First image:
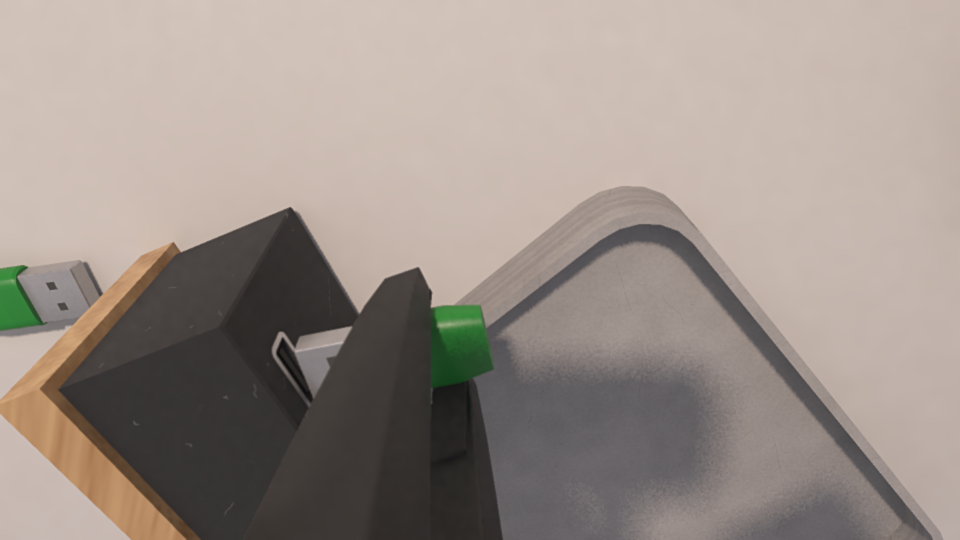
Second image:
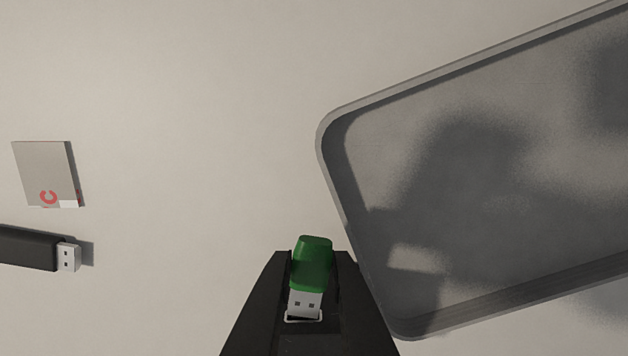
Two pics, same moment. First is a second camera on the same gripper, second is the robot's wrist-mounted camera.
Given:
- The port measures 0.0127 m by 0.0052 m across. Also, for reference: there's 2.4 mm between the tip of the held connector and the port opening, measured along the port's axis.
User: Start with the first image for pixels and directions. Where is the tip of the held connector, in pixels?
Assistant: (307, 371)
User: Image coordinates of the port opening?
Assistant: (297, 372)
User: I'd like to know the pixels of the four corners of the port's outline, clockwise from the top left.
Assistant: (282, 335), (318, 388), (313, 407), (274, 353)
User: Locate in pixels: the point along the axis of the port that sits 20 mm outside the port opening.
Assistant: (402, 333)
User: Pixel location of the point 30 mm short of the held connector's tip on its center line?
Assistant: (479, 338)
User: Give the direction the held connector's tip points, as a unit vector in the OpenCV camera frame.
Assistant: [-0.98, 0.19, 0.05]
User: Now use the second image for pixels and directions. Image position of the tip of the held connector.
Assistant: (302, 313)
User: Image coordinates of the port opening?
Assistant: (303, 315)
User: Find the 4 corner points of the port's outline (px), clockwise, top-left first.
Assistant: (287, 311), (319, 310), (319, 320), (286, 320)
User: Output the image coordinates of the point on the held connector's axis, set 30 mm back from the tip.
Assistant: (315, 243)
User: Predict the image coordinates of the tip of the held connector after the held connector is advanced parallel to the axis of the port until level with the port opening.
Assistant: (302, 318)
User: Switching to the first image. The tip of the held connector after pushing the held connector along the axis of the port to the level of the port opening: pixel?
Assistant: (295, 376)
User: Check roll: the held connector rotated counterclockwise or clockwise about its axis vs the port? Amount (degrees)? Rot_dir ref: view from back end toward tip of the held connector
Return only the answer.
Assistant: 0°
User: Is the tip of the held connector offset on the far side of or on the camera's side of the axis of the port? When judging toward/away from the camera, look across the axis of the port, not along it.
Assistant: camera's side
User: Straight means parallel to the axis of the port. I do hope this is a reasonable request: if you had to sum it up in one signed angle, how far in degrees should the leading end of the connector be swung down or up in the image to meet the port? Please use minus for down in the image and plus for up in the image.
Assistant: -9°
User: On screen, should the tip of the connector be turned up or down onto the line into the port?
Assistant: down
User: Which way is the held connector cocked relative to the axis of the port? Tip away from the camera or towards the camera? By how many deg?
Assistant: towards, 6°
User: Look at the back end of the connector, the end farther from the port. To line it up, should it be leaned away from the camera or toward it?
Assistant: Toward it
